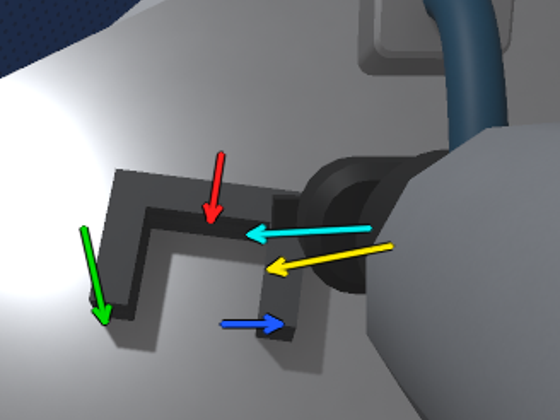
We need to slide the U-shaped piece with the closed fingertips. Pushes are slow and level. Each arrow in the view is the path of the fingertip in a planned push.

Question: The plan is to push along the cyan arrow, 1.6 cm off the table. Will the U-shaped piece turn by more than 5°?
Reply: No
